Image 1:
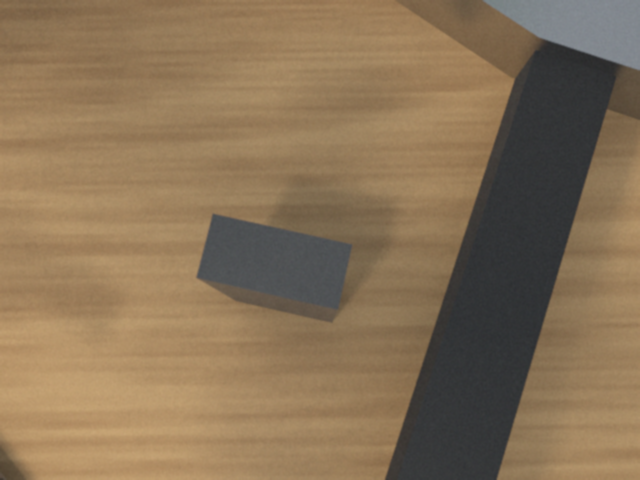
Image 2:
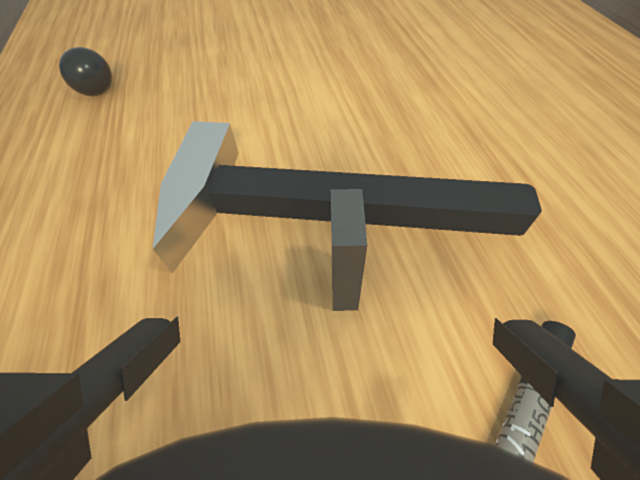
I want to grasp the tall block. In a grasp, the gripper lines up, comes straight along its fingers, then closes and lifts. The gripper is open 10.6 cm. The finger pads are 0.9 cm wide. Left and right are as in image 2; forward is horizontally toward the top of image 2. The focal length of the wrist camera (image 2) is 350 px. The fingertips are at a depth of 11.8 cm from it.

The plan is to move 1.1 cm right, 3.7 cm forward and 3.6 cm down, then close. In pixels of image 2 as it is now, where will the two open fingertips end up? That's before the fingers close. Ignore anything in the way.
[246, 281] and [467, 281]

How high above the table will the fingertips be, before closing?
5.0 cm

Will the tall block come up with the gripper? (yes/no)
no
